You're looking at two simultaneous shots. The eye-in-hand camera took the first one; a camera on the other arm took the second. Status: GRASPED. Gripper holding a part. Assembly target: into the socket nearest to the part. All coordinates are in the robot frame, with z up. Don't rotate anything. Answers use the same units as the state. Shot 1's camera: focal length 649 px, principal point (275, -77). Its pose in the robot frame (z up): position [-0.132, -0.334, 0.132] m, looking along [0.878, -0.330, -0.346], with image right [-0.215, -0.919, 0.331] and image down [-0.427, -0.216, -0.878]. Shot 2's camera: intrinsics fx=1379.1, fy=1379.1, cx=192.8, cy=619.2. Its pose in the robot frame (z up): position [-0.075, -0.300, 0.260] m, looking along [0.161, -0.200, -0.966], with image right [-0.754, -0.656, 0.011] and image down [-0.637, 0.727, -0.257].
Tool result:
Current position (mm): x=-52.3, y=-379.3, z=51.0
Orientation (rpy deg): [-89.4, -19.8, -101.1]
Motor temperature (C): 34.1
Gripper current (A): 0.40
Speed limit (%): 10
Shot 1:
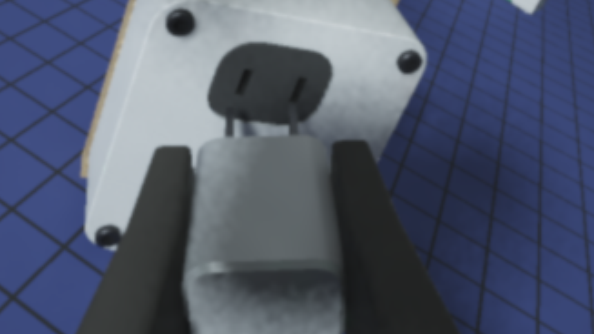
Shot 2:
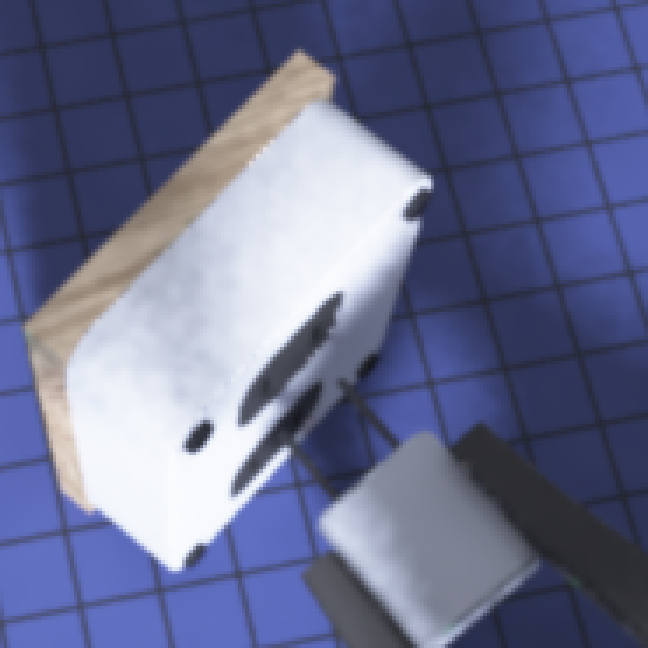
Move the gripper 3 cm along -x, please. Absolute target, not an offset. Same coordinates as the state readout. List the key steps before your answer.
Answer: Now at x=-52.3, y=-379.3, z=51.0
Move by x=-30.0, y=0.0, z=0.0
x: -52.3 - 30.0 = -82.3
y: -379.3 + 0.0 = -379.3
z: 51.0 + 0.0 = 51.0
So: x=-82.3, y=-379.3, z=51.0
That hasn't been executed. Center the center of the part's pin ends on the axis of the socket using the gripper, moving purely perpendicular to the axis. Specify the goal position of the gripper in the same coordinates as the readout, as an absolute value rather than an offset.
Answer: x=-52.3, y=-382.5, z=53.4
